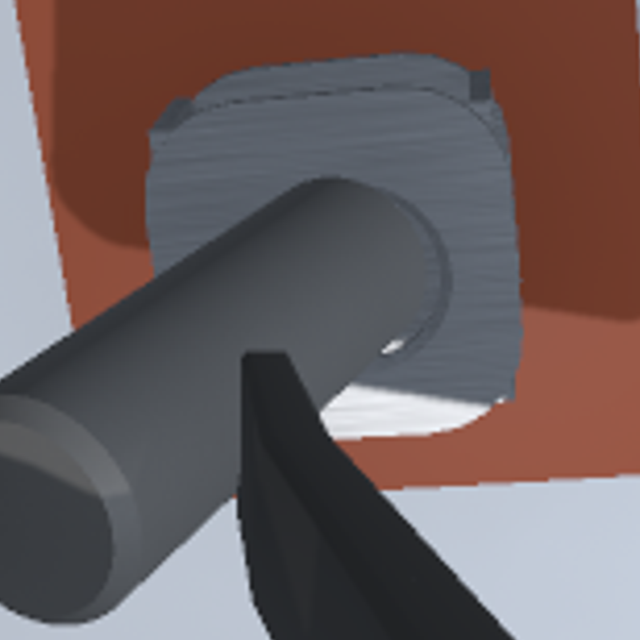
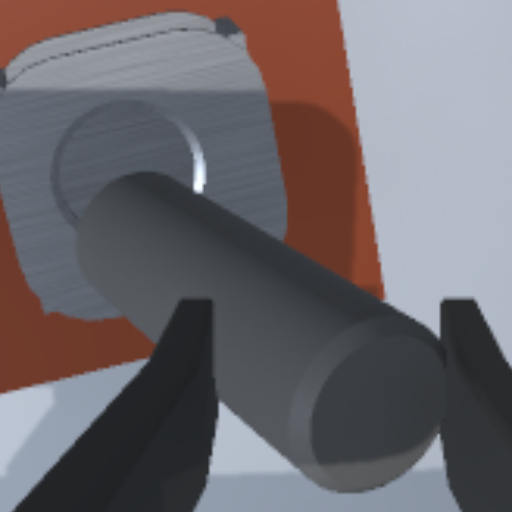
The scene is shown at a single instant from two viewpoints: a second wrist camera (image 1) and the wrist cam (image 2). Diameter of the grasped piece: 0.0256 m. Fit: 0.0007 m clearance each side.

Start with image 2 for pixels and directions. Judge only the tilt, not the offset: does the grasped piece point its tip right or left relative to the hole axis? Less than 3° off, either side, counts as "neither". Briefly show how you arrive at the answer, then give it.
Tip at [136, 235]
50 mm back along its center line: [258, 323]
If it were straight, that would be at [163, 341]
The difference has a component of 96.4 px right
At about 6.58 px/mm, that's 96.4 / 6.58 = 14.7 mm
Its tail end leans asin(14.7 / 50) = 17° that way, so its tip points left
Answer: Left
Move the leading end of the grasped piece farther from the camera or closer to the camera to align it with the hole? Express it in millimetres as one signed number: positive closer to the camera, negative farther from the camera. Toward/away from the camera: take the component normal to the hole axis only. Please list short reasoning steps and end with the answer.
Image 2: tip at [136, 235], hole at [127, 175]
Image 1: tip at [345, 260], hole at [351, 280]
Let g be the gap along the axis, d the offset away from image 2's camera, and s the offset to the right in image 2
s ≈ -1.4 mm
In image 2 it looks 11.3 mm out along the axis: 0.28 g + 0.96 d + 0.01 s = 11.3
In image 1 it looks -2.5 mm out along the axis: 0.35 g - 0.88 d + 0.32 s = -2.5
Solving: g = 13.7 mm, d = 7.8 mm
Answer: 7.8
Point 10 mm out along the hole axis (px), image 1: [345, 304]
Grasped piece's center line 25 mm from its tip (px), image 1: [272, 319]
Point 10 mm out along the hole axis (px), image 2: [131, 189]
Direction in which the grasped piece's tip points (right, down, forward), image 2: [-0.50, -0.31, 0.81]
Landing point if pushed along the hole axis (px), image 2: [130, 213]
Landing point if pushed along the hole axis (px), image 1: [353, 230]
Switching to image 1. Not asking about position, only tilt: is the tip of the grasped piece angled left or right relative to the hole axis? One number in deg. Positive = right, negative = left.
17
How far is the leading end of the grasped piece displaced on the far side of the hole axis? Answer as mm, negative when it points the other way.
-7.7
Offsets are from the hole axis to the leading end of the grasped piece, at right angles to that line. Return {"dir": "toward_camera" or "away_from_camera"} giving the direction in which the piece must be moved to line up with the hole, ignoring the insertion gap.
{"dir": "away_from_camera"}
